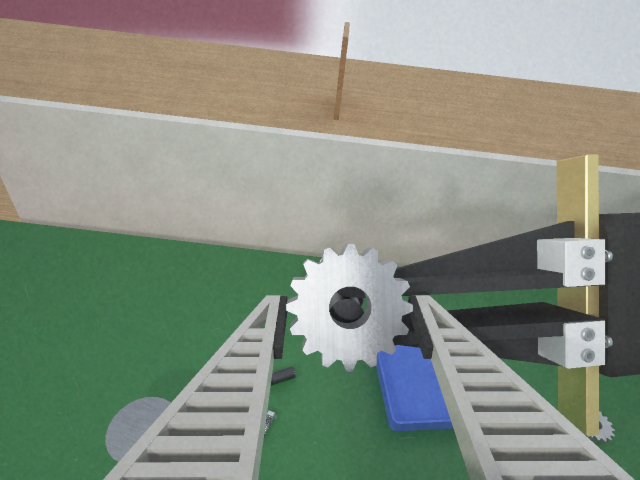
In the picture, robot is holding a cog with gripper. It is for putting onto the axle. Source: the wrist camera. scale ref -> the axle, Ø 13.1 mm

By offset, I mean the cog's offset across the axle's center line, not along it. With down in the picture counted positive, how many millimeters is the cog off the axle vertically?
-5.7 mm
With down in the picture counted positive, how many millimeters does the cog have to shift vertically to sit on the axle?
5.7 mm
